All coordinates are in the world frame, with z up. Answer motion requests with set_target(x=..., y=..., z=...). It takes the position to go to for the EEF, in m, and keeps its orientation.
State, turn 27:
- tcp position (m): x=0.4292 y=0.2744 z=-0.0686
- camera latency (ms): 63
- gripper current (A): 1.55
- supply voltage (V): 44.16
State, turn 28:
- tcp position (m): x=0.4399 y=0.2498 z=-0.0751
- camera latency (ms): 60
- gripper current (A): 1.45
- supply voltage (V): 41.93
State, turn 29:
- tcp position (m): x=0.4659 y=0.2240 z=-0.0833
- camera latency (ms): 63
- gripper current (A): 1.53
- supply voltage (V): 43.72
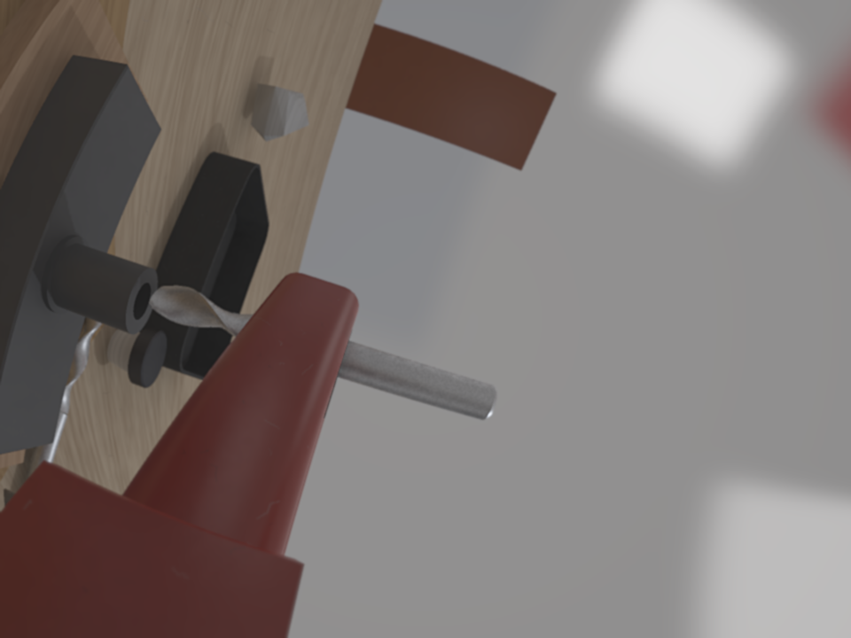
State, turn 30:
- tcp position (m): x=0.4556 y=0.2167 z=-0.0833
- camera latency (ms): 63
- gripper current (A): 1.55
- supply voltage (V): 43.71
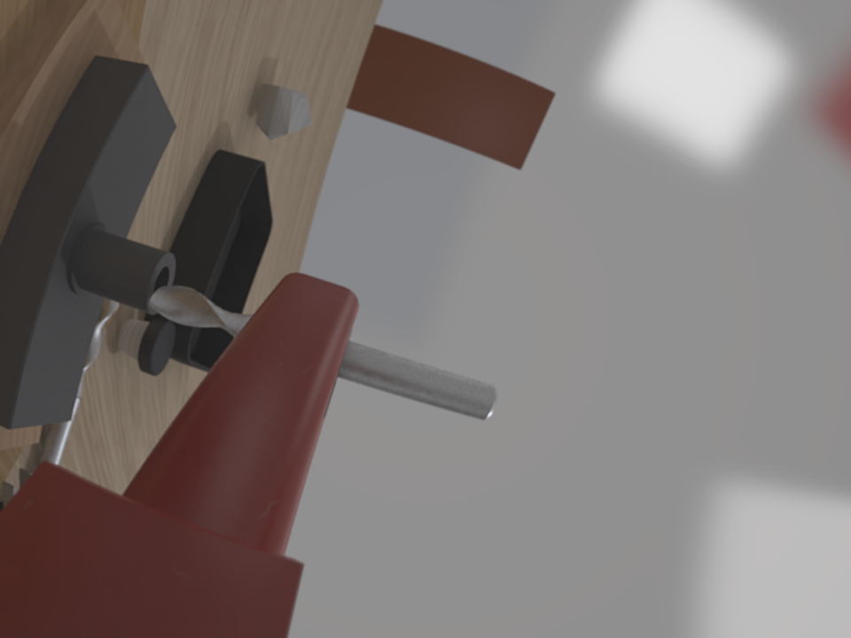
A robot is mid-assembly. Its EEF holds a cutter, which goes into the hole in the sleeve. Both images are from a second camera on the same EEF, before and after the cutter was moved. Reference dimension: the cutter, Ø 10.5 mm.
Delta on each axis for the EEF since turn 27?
x=0.0264 y=-0.0577 z=-0.0147
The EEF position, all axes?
x=0.4556 y=0.2167 z=-0.0833
